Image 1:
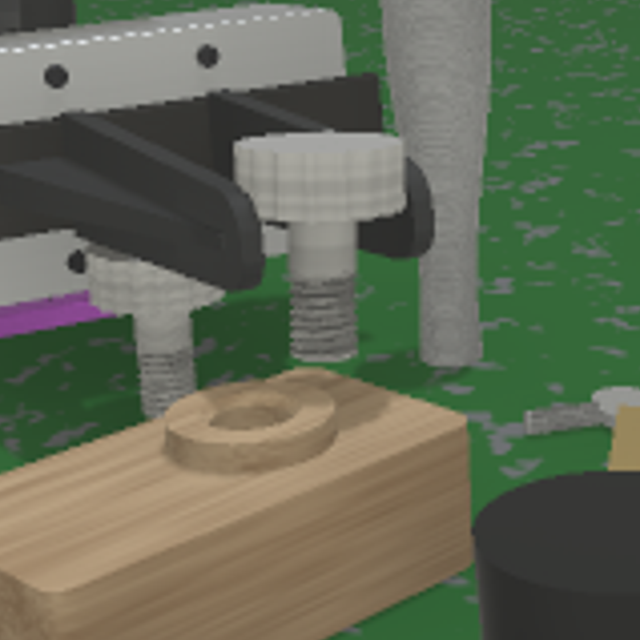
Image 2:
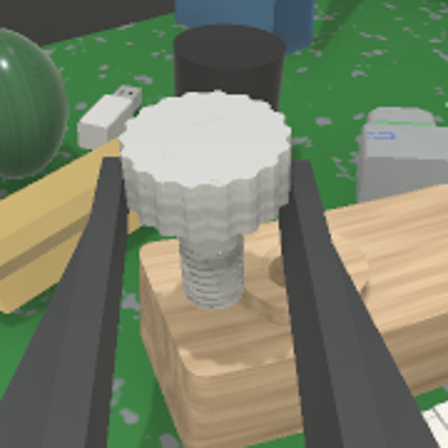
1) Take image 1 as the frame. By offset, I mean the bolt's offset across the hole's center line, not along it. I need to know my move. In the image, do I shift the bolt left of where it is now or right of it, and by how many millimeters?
Left of it, 13.1 mm

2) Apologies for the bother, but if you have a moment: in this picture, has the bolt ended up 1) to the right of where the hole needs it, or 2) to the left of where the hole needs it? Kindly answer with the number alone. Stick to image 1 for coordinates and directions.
1

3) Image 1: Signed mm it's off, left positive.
-13.1 mm

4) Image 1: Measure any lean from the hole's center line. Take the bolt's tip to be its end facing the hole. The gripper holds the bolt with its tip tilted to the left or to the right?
The tip is tilted to the left.

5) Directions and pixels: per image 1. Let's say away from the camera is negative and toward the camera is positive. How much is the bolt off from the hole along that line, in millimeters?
-16.8 mm

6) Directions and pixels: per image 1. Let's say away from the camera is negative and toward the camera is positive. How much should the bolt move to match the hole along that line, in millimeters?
+16.8 mm

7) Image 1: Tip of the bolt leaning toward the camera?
Yes
